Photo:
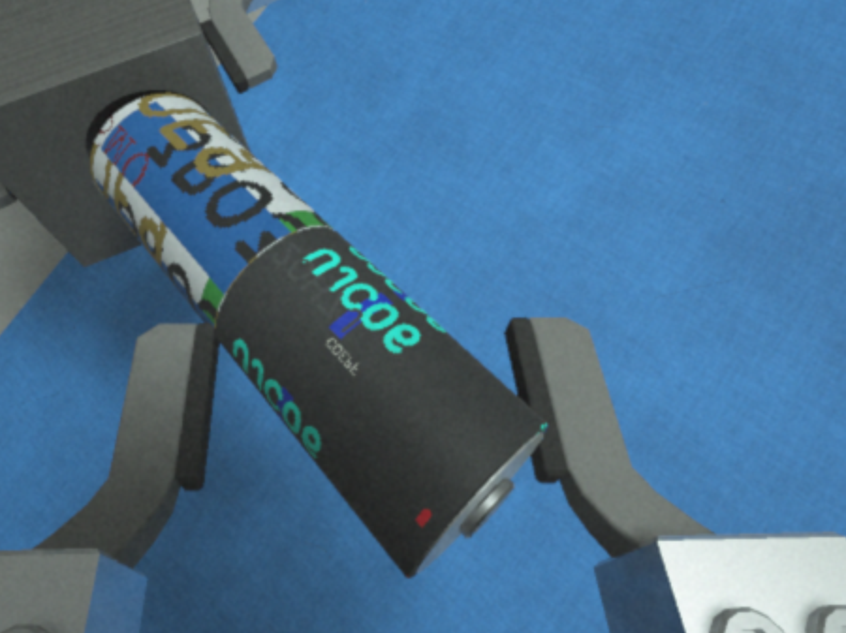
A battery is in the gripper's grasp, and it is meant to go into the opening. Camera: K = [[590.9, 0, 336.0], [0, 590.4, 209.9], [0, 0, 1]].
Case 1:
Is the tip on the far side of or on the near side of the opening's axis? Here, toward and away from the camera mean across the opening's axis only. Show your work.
Tip at (152, 150), opening at (153, 141)
Gap along the axis ≈ 7.6 mm
Pushed straight in, it lands at (145, 120)
Its miss has a component of 22.1 px to the near side
Scale that way ≈ 4.46 px/mm
Offset = 22.1 / 4.46 = 5.0 mm
Answer: near side

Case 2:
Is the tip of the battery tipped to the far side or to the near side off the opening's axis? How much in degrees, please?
far side, 3°

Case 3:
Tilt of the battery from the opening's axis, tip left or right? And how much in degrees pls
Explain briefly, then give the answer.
Tip at (152, 150)
50 mm back along its center line: (354, 365)
If it were straight, that would be at (221, 443)
The difference has a component of 147.1 px right
At about 8.67 px/mm, that's 147.1 / 8.67 = 17.0 mm
Its tail end leans asin(17.0 / 50) = 20° that way, so its tip points left
Answer: left, 20°
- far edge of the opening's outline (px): (163, 185)
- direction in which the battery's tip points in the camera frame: [-0.64, -0.57, 0.51]
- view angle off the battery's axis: 43°
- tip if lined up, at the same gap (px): (160, 171)
